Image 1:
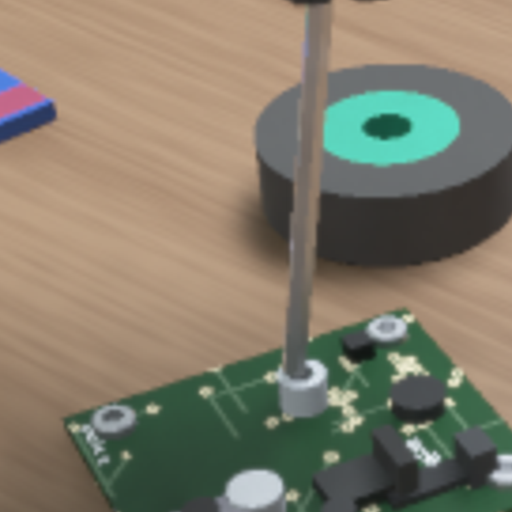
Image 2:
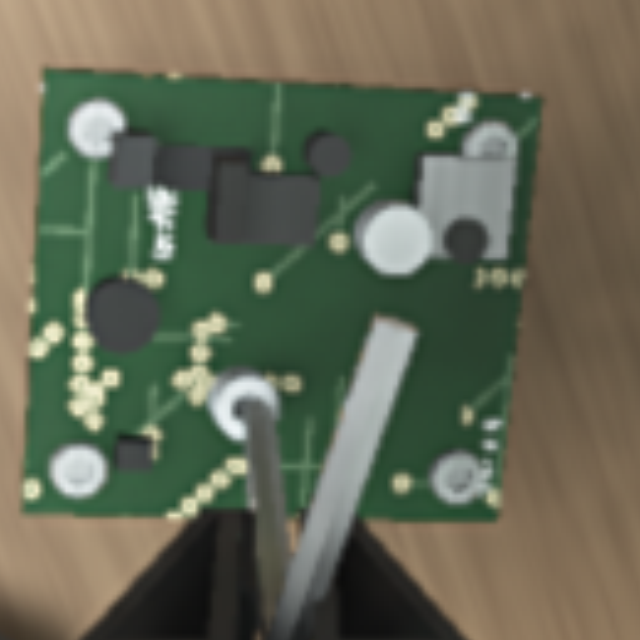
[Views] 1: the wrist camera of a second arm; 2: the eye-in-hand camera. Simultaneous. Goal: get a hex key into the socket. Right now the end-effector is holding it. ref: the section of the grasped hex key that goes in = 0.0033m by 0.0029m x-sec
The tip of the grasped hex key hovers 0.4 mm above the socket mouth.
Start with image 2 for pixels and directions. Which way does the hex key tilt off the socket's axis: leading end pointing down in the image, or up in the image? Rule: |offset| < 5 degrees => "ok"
ok

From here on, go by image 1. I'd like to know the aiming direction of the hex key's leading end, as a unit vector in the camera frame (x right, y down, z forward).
[-0.16, 0.80, 0.57]

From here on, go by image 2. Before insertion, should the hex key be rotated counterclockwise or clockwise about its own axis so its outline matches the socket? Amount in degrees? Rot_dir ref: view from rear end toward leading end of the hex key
Hard to tell from this view: probably between 7 degrees clockwise and 31 degrees counterclockwise. A closer look or another angle would help.

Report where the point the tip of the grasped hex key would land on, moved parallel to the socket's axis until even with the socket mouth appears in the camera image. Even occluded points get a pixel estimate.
(257, 411)

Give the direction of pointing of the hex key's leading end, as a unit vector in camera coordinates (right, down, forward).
[-0.04, -0.26, 0.96]

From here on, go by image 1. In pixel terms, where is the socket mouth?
(301, 373)

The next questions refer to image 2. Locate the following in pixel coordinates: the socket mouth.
(248, 409)

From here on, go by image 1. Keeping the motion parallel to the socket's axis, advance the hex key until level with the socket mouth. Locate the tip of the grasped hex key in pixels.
(294, 374)

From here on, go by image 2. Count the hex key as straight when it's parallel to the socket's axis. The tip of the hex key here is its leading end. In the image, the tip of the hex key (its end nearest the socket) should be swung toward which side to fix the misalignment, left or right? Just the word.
left

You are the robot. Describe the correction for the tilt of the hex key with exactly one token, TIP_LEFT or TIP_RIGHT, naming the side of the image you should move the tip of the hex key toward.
TIP_LEFT

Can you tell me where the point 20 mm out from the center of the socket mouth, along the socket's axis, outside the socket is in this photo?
(286, 462)

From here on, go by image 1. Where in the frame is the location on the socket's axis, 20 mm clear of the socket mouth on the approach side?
(286, 249)

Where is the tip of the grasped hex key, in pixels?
(293, 372)

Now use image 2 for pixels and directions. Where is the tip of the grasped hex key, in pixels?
(257, 412)

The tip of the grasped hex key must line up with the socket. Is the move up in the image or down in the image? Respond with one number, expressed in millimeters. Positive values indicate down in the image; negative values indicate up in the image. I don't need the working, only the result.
0

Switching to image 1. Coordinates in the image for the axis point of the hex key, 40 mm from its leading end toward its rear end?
(313, 99)

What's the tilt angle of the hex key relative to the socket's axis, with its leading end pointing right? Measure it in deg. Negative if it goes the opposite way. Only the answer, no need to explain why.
-9

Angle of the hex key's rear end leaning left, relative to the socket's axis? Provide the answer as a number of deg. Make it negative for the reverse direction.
-9
